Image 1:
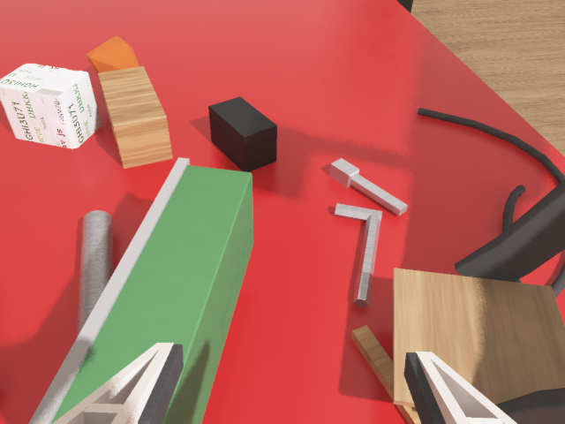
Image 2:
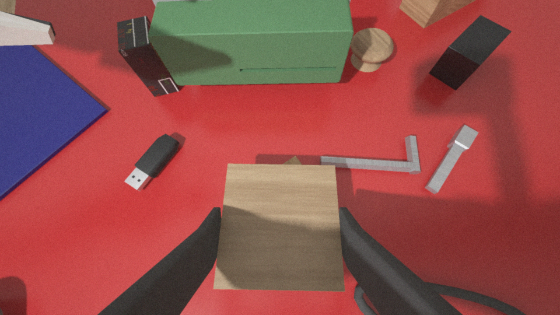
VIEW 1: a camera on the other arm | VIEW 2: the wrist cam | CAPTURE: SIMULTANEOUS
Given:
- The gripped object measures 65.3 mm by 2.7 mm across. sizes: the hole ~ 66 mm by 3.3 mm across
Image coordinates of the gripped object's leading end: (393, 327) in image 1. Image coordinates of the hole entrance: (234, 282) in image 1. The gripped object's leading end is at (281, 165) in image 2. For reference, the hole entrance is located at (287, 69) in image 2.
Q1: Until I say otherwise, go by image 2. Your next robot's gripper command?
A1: Swing the gripped object's tail end 2.5 degrees away from the viewer, pivoting on its leading end. Move the gripped object 5 mm to the right and 8 mm toward the viewer. Then push it straight in.
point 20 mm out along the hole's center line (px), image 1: (281, 289)
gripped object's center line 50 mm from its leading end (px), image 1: (522, 344)
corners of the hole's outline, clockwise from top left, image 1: (251, 226), (251, 231), (214, 353), (213, 348)
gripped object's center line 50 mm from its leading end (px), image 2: (279, 251)
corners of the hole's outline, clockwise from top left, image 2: (239, 68), (336, 66), (335, 70), (240, 72)
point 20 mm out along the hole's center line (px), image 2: (288, 93)
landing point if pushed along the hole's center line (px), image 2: (281, 77)
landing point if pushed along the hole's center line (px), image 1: (233, 303)

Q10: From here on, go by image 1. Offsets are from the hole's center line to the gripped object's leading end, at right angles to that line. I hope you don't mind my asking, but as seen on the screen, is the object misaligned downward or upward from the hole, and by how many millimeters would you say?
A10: Downward, 9 mm

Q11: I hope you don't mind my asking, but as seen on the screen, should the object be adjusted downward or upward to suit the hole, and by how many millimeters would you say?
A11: Upward, 9 mm
